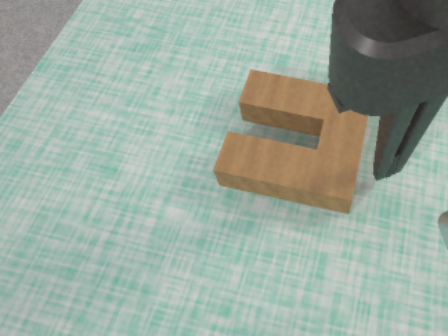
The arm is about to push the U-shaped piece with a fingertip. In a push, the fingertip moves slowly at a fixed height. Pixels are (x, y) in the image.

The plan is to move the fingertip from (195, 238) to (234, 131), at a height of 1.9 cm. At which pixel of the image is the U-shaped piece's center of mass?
(302, 139)

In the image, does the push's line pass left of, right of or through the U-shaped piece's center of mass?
Left of it

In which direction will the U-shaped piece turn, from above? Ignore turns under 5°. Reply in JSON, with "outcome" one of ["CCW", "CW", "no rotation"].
{"outcome": "CW"}
